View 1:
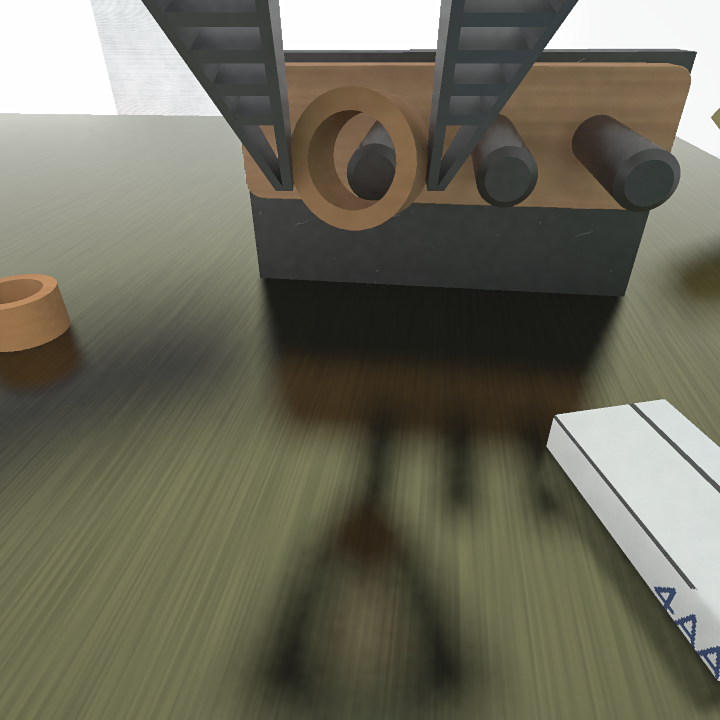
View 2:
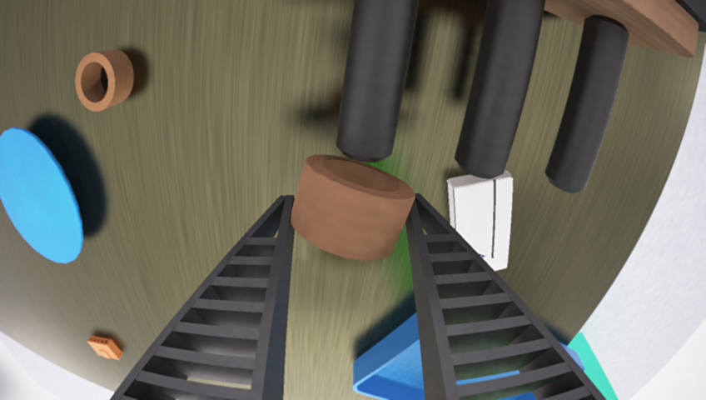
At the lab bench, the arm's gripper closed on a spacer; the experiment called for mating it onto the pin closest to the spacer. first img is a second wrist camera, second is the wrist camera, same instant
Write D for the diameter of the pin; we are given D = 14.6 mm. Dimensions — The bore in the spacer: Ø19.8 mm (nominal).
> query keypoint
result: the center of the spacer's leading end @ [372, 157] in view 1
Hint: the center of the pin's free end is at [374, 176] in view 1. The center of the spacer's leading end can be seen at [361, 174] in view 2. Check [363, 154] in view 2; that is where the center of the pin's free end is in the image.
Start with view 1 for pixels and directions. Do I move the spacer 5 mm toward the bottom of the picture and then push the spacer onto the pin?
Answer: No. Swing the spacer's back end 11° right and 8° toward the bottom of the picture, pivoting on its leading end. Then make that move, and push it straight on.

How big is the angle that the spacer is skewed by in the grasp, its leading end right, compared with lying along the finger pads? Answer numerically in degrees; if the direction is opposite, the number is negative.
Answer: +19
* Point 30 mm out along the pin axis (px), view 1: [357, 214]
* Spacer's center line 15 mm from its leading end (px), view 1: [351, 161]
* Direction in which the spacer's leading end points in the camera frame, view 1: [0.32, -0.40, 0.86]
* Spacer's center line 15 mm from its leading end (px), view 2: [343, 227]
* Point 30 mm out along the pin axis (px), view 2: [348, 248]
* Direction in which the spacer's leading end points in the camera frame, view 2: [0.31, -0.89, -0.33]
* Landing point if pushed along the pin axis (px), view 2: [363, 161]
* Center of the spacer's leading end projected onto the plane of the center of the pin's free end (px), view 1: [374, 154]
